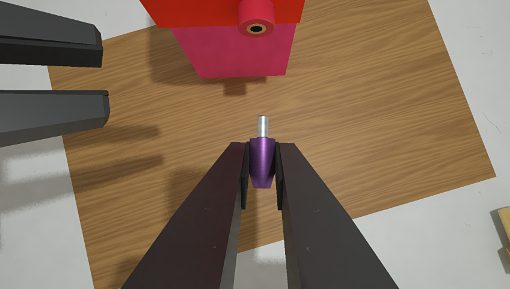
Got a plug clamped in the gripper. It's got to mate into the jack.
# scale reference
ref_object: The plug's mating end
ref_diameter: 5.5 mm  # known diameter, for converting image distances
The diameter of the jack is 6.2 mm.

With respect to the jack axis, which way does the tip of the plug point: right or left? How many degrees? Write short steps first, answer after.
Tip at (262, 115)
30 mm back along its center line: (262, 179)
If it were straight, that would be at (264, 180)
The difference has a component of 2.7 px left
At about 2.17 px/mm, that's 2.7 / 2.17 = 1.2 mm
Its tail end leans asin(1.2 / 30) = 2° that way, so its tip points right
Final answer: Right, 2°
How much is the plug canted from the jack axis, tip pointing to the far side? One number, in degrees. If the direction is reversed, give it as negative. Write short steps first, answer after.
If it were straight, the plug would be seen about 78° from end-on
It's seen about 80° from end-on
Its tail end leans 80 - 78 = 2° to the far side, so its tip points to the near side
Final answer: -2
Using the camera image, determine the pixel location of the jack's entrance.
(256, 29)
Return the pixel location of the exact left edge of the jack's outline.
(250, 29)
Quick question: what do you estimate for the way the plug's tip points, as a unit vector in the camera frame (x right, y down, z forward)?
[0.01, -1.00, 0.08]
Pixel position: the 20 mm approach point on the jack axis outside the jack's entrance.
(257, 67)
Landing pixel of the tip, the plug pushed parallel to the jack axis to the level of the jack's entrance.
(260, 25)
